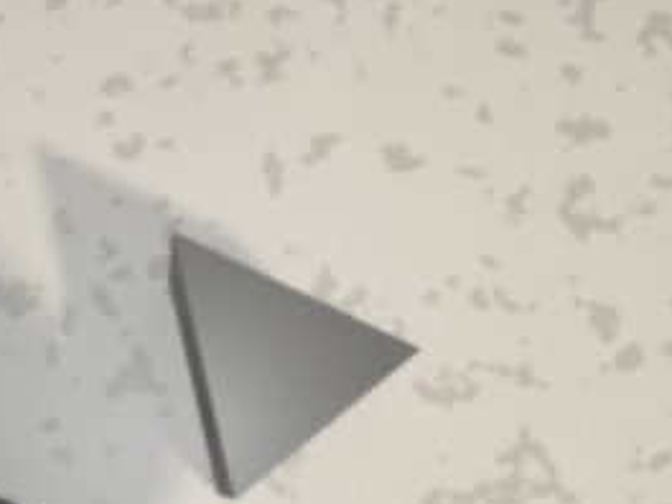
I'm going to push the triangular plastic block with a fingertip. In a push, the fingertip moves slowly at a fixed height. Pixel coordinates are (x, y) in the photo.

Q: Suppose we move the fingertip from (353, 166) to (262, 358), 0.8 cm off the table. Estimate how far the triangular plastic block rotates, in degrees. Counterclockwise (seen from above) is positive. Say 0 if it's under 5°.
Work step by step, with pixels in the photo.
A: In the photo, it goes mostly down.
The center of mass is at (261, 371). Projected to the push's height, it's at (253, 378).
The push's line passes through the center of mass.
Pushing down, through the center of mass, slides it with almost no turn.
Answer: 0
